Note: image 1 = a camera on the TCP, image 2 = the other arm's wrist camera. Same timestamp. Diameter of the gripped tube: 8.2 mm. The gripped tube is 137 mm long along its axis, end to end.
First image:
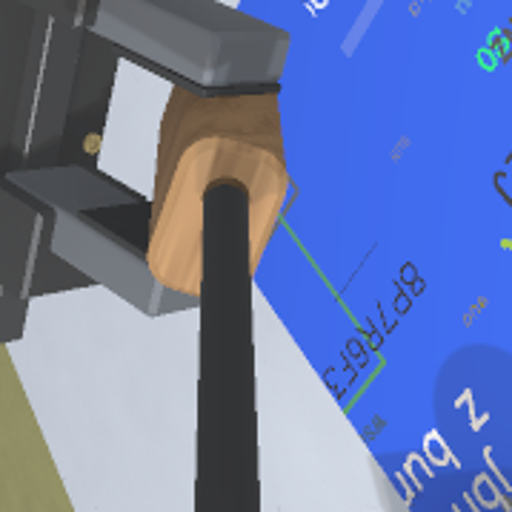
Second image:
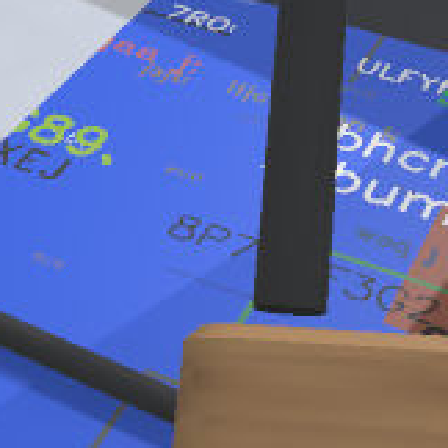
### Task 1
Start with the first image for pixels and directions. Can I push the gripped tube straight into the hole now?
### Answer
Yes. It's lined up and straight, so slide it straight in.
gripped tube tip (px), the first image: [225, 204]
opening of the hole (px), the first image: [226, 198]
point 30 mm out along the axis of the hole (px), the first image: [227, 279]
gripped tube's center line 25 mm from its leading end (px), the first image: [226, 271]
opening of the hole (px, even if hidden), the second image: [288, 335]
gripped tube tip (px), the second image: [289, 310]
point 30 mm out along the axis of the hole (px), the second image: [307, 73]
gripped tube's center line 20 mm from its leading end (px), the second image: [303, 133]
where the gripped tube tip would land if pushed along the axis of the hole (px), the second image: [288, 335]
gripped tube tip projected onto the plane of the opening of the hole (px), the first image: [225, 198]
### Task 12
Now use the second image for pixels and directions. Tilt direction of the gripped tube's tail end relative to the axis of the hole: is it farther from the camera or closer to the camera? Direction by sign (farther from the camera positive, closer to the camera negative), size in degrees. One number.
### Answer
0
